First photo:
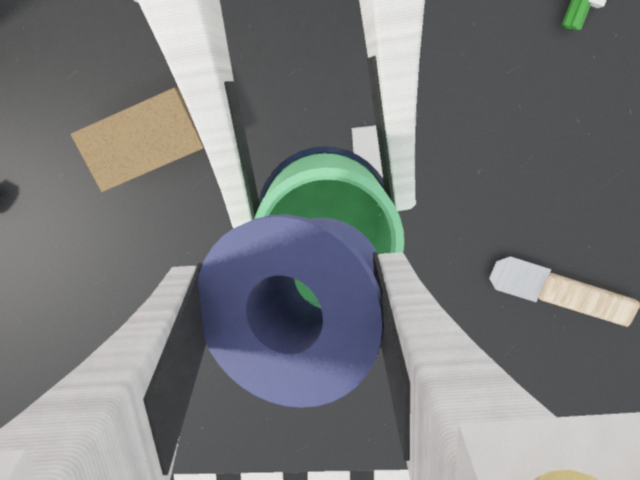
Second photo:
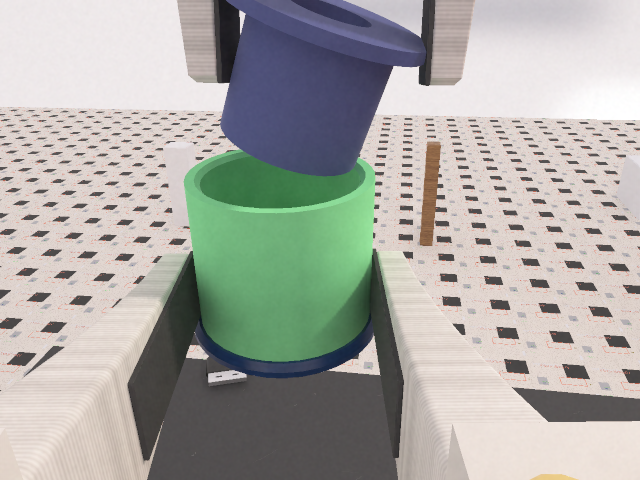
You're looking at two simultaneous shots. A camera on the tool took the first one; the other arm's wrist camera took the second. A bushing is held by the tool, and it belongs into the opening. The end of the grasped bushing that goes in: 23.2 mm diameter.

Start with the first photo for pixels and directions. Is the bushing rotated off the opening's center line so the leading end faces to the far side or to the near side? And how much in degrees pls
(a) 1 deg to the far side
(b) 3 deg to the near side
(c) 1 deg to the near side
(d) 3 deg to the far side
d
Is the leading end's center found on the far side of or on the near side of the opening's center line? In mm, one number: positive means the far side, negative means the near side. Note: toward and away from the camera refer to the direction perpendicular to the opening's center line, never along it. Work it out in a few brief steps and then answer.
The first photo: leading end at [325, 276], opening at [327, 244]
The second photo: leading end at [289, 140], opening at [280, 173]
Let g be the gap along the axis, d the offset away from the first photo's camera, and s the offset to the right in the first photo
s ≈ -0.8 mm
In the first photo it looks 6.2 mm out along the axis: 0.27 g + 0.96 d + 0.01 s = 6.2
In the second photo it looks 5.5 mm out along the axis: 0.94 g + 0.34 d + 0.06 s = 5.5
Solving: g = 4.0 mm, d = 5.4 mm
Answer: +5.4
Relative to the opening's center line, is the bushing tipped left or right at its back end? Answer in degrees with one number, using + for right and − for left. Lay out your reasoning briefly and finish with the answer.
Leading end at [325, 276]
20 mm back along its center line: [286, 312]
If it were straight, that would be at [327, 318]
The difference has a component of 40.8 px left
At about 6.35 px/mm, that's 40.8 / 6.35 = 6.4 mm
Its back end leans asin(6.4 / 20) = 19° that way, so its leading end points right
Answer: -19
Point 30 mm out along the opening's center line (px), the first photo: [331, 300]
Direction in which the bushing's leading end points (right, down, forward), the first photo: [0.32, -0.21, 0.92]
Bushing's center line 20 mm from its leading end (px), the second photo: [327, 18]
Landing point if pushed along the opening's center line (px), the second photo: [290, 162]
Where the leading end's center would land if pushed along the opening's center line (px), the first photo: [324, 270]
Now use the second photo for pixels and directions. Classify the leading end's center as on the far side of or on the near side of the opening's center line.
Far side
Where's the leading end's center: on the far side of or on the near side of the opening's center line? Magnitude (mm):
Far side, 5.2 mm
